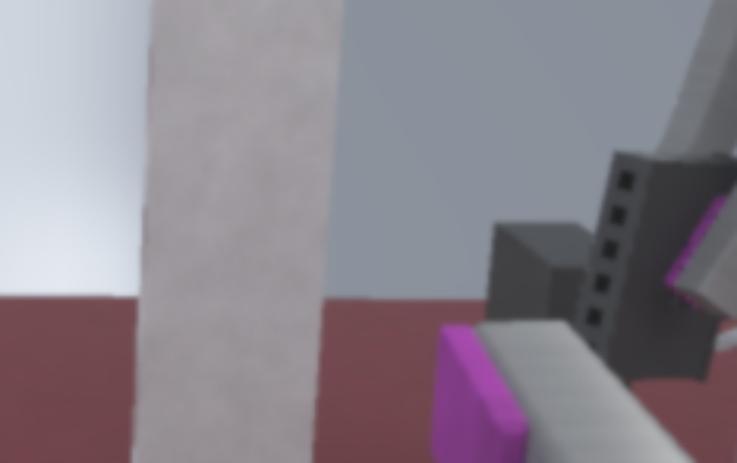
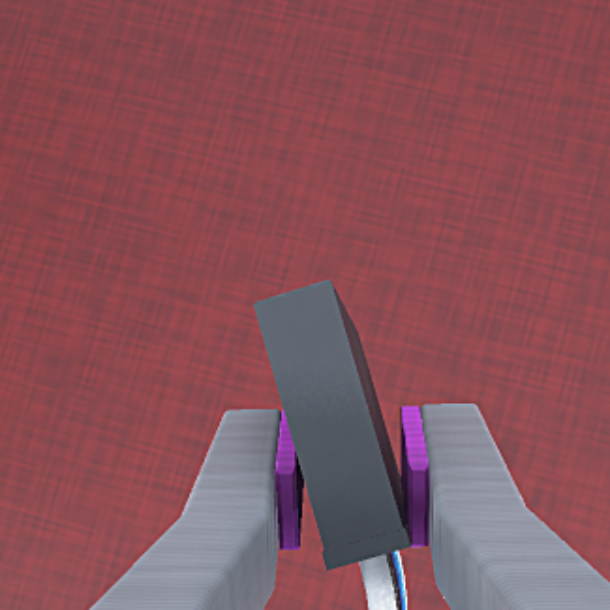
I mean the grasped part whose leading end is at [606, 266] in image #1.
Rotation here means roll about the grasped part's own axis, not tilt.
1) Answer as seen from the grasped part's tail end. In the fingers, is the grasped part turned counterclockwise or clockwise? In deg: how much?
Counterclockwise, 5°
